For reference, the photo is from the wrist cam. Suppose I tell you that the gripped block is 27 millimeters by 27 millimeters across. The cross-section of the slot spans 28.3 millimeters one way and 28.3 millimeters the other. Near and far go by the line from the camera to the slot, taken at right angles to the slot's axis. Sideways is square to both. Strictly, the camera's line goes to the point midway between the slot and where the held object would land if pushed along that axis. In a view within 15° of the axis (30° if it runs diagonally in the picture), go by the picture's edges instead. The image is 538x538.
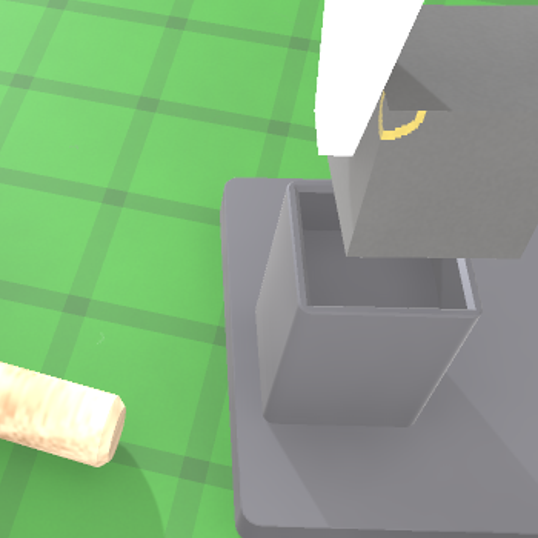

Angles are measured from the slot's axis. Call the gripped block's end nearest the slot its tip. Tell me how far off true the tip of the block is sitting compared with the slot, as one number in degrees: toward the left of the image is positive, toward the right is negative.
-3.2°
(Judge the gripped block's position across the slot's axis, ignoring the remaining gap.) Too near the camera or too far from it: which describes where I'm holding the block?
Too near the camera.
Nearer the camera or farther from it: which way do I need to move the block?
Farther from it.
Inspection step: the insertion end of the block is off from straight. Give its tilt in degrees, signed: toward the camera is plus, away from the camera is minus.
5.1°
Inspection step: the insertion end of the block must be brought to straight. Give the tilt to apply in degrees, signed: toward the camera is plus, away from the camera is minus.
-5.1°
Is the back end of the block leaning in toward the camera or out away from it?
away
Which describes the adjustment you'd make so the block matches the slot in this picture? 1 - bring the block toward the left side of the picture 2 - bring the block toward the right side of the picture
1
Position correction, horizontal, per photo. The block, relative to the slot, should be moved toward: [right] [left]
Left
